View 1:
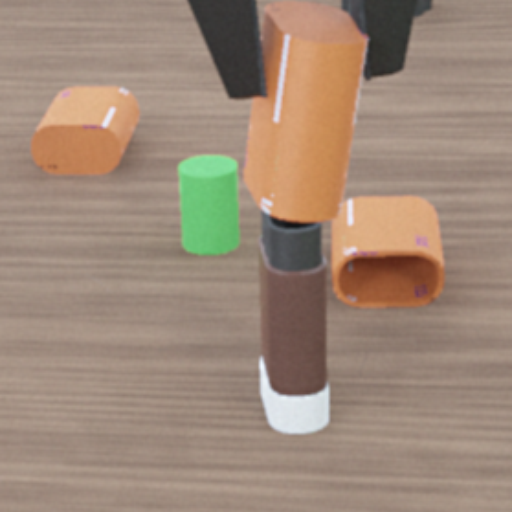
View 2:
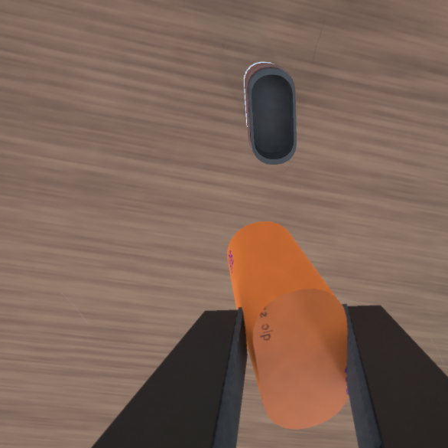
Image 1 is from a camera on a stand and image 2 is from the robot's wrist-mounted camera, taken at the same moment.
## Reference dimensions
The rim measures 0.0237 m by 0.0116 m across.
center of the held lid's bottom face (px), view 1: [291, 195]
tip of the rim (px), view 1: [290, 210]
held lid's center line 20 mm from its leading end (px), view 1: [304, 96]
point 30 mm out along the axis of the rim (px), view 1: [288, 78]
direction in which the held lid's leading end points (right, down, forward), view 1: [-0.09, 0.88, 0.46]
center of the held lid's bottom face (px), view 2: [265, 276]
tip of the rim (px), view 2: [273, 118]
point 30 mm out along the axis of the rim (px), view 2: [283, 138]
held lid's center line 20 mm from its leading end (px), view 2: [284, 319]
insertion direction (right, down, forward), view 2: [-0.11, -0.35, 0.93]
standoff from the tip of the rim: 18 mm
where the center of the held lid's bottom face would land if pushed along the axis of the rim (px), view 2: [261, 246]
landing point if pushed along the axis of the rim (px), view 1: [292, 279]
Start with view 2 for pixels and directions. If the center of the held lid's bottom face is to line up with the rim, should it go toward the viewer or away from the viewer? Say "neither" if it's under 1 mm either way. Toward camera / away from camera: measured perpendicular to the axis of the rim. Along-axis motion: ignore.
toward
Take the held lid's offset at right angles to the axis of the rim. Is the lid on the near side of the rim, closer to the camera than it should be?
No
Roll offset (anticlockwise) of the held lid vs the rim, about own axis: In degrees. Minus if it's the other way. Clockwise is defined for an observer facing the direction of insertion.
5
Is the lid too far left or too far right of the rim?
left
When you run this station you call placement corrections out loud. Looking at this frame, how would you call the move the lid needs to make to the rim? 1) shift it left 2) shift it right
2
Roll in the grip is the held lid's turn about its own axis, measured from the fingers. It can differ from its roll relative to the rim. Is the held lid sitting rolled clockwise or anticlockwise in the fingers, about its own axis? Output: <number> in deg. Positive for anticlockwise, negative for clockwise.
5
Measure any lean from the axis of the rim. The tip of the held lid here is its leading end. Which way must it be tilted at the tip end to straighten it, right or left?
right
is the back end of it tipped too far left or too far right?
right
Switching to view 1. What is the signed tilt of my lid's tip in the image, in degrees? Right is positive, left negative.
-8°
